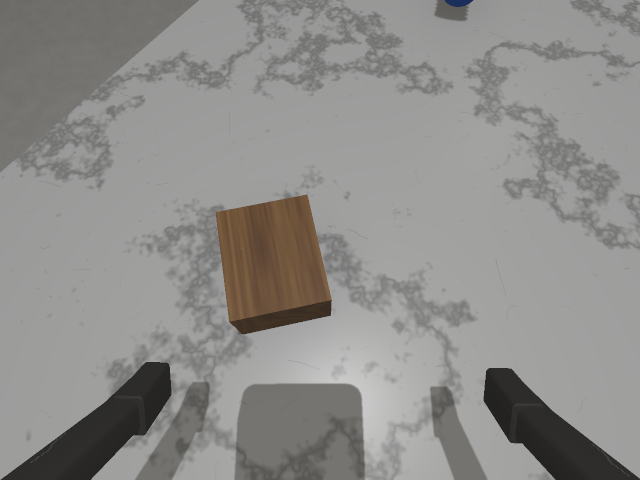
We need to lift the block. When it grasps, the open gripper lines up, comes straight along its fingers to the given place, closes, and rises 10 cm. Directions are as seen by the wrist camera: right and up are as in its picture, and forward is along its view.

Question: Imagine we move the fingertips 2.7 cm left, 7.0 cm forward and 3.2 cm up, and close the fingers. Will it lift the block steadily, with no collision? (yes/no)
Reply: yes

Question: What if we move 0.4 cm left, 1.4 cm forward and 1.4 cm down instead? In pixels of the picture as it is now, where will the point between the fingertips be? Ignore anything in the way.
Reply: (316, 406)

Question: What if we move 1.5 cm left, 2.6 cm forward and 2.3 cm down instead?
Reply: (287, 414)
